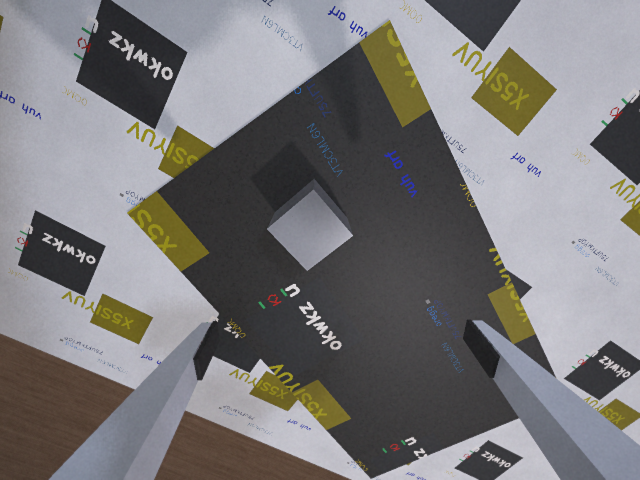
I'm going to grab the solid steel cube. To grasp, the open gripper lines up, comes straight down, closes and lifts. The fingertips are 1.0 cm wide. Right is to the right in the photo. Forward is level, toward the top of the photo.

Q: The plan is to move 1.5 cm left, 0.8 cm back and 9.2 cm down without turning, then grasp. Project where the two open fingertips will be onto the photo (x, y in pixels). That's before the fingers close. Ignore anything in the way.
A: (239, 256) and (382, 256)

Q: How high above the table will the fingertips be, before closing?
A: 1.7 cm

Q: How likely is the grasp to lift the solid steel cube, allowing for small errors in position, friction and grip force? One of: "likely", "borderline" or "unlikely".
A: unlikely

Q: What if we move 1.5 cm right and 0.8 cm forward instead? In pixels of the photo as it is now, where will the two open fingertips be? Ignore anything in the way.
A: (252, 313) and (503, 311)

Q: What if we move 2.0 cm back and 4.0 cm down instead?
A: (245, 313) and (425, 312)

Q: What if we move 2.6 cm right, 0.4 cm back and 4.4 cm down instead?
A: (290, 285) and (472, 284)

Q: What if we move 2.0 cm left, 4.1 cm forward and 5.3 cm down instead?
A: (202, 202) and (394, 201)
